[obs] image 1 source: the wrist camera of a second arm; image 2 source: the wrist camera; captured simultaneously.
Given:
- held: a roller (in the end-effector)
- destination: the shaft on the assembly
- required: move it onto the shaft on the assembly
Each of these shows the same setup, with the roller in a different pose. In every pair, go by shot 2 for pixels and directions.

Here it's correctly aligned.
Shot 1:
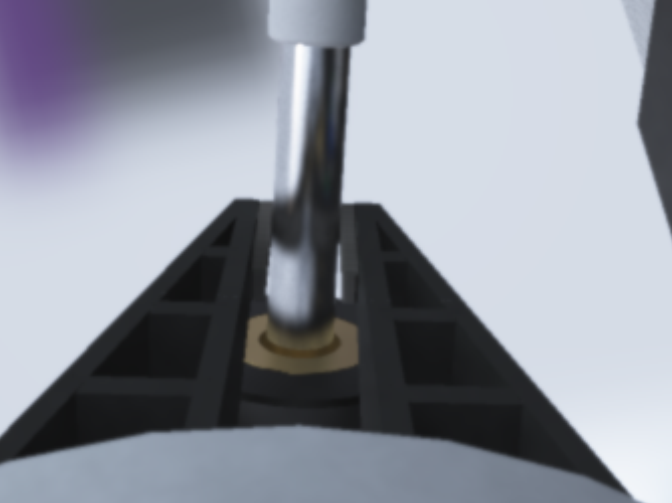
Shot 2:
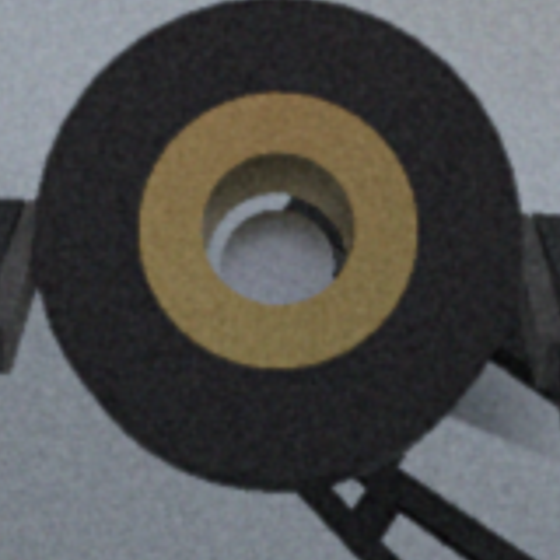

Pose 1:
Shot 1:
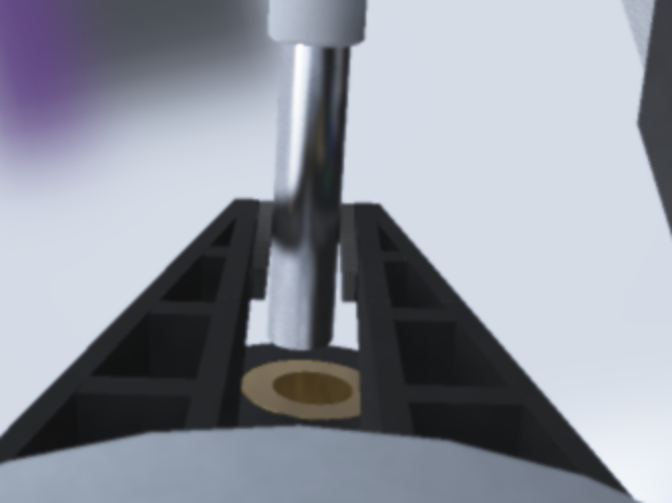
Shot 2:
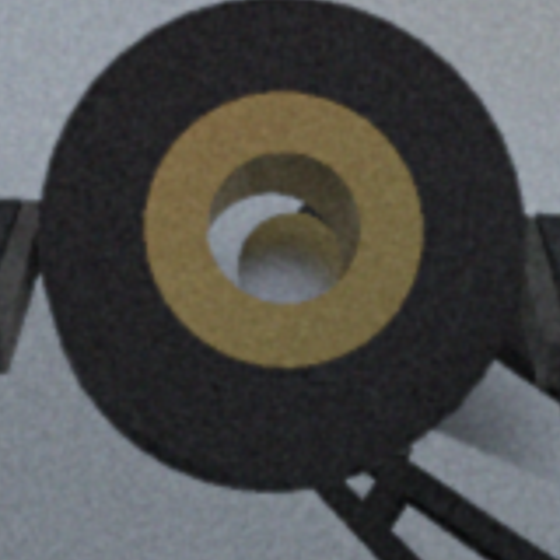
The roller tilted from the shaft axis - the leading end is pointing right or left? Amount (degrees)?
left, 4°
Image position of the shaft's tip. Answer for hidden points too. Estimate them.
x=291, y=265
